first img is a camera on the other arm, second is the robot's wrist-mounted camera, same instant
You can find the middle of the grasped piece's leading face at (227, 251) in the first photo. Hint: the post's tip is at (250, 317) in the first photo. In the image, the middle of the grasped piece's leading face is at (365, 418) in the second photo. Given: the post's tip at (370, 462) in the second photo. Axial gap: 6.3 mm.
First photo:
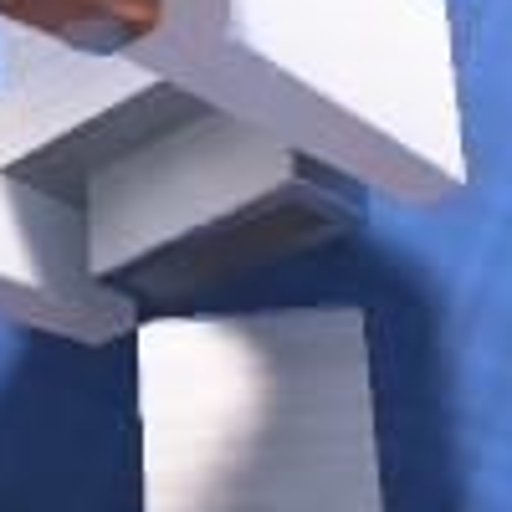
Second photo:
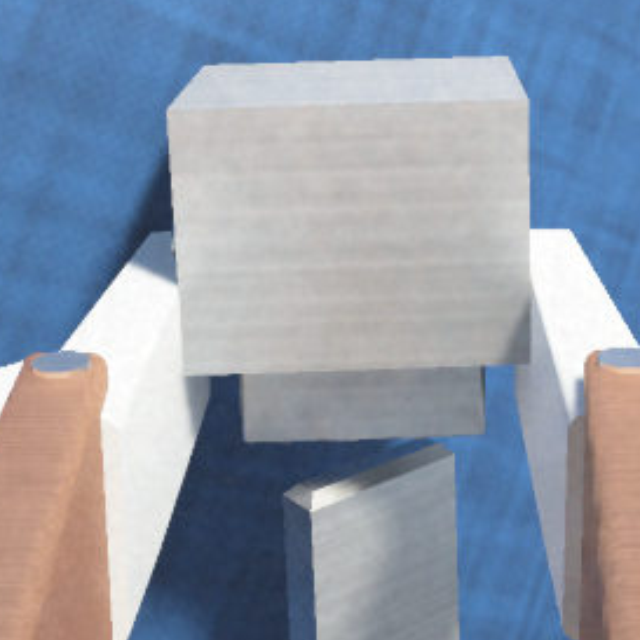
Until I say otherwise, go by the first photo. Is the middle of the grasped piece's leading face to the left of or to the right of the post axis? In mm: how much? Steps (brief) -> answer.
Leading end at (227, 251), post at (250, 317)
Gap along the axis ≈ 6.3 mm
Pushed straight on, it lands at (232, 311)
Its miss has a component of 18.1 px to the left
Scale that way ≈ 10.84 px/mm
Offset = 18.1 / 10.84 = 1.7 mm
So: 1.7 mm left
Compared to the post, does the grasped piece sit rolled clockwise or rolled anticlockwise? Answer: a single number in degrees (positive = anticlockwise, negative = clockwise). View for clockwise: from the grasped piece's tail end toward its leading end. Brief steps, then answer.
Across its leading end, its midline runs from (127, 299) to (335, 199)
Matched to the post, that would run from (87, 262) to (367, 239)
So it's rolled about 39° clockwise
So: -39
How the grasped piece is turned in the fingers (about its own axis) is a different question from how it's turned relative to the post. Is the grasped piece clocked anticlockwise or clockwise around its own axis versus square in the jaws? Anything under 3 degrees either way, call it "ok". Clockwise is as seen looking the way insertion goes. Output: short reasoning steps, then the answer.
Across its leading end, its midline runs from (127, 299) to (335, 199)
Square in the fingers, that would run from (127, 299) to (335, 199)
So it's rolled about 0°
So: ok
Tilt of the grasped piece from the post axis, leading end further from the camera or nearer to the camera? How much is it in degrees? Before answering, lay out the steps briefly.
Leading end at (227, 251)
10 mm back along its center line: (221, 158)
If it were straight, that would be at (221, 158)
The difference has a component of 0.0 px further from the camera
At about 5.32 px/mm, that's 0.0 / 5.32 = 0.0 mm
Its tail end leans asin(0.0 / 10) = 0° that way
So: 0 degrees
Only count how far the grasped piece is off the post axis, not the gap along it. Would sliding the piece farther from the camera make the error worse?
No
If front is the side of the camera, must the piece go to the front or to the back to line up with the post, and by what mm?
To the back, 1.5 mm.
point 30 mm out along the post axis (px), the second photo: (360, 208)
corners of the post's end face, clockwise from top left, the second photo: (299, 483), (423, 435), (437, 442), (313, 491)
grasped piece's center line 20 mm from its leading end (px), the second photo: (358, 246)
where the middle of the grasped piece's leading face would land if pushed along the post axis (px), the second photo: (367, 471)
